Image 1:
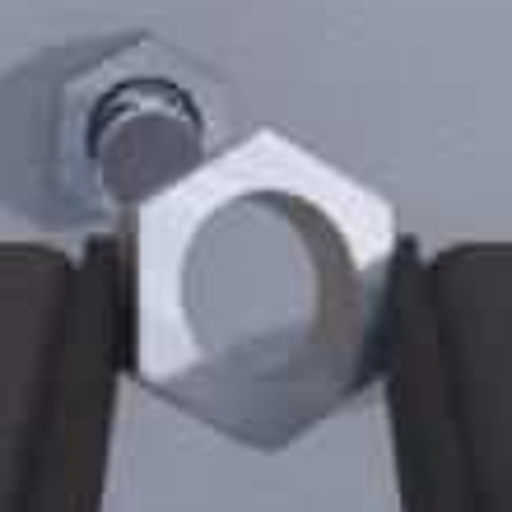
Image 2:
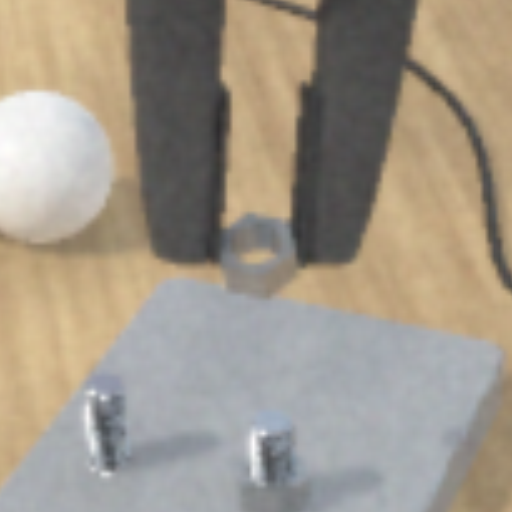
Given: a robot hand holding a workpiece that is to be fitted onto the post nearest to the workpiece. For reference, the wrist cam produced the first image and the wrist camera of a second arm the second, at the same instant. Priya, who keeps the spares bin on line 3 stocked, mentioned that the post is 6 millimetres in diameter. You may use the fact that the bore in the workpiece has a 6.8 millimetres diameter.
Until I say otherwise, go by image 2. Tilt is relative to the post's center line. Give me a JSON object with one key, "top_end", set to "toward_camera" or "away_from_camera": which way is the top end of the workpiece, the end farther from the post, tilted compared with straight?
{"top_end": "toward_camera"}
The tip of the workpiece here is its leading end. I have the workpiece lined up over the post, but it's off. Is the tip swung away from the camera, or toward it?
Away from the camera.
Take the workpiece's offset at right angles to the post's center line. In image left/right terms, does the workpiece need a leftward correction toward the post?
No
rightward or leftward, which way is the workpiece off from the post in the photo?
leftward
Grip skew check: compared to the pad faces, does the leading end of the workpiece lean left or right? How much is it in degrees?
Unclear from this view: probably between 5.0° right and 37.0° right. I'd look again from closer, or from another side.
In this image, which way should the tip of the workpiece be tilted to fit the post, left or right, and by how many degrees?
Left, 6.5 degrees
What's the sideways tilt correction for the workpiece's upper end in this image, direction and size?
Right, 6.5°
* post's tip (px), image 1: (151, 164)
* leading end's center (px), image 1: (233, 288)
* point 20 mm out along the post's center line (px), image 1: (172, 262)
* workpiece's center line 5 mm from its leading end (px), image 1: (269, 286)
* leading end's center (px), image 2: (259, 269)
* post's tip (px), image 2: (272, 421)
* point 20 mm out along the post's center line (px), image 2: (275, 295)
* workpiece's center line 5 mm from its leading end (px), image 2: (255, 243)
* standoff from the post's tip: 24.1 mm
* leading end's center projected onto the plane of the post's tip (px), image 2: (257, 422)
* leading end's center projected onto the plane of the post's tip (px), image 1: (191, 163)
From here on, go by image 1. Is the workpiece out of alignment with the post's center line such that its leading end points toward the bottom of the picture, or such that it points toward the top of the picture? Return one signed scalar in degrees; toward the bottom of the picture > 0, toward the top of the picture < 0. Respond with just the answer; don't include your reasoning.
15.3
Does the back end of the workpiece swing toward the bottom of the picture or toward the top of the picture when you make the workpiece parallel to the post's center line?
down
